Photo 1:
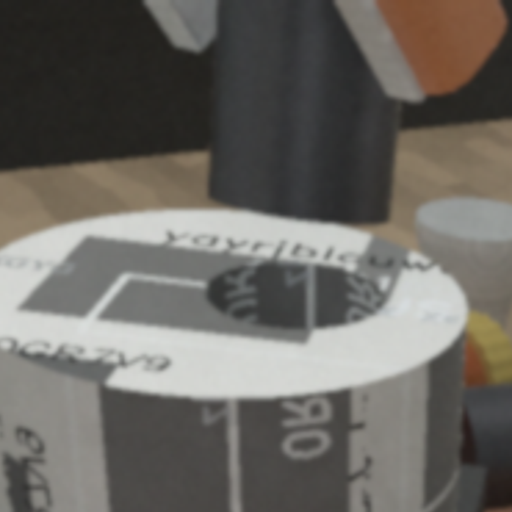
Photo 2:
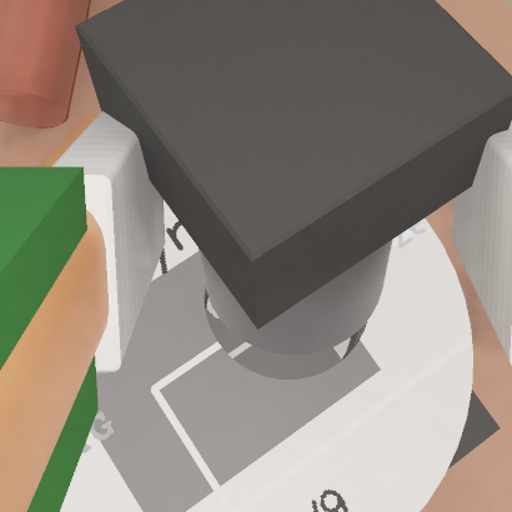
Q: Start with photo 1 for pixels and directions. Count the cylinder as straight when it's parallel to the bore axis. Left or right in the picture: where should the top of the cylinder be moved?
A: Left
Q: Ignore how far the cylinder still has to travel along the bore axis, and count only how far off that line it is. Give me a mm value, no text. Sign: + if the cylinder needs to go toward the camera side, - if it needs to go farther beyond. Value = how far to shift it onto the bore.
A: 0.9
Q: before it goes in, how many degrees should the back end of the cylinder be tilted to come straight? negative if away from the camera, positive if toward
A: +11°
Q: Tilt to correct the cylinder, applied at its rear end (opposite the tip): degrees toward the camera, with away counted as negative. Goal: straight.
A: 11°
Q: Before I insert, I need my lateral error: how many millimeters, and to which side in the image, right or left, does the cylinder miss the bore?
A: 0.9 mm, right
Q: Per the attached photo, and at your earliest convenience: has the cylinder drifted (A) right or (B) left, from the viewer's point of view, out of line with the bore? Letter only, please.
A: A
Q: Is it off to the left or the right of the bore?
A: right
